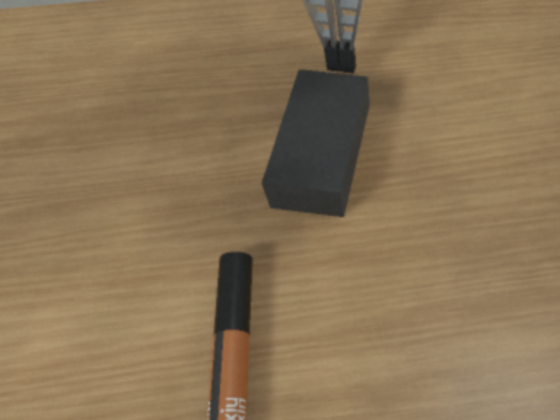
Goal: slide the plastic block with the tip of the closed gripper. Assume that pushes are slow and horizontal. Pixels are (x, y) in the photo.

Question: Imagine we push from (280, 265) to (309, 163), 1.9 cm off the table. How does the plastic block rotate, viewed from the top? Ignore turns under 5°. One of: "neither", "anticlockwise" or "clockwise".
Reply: neither
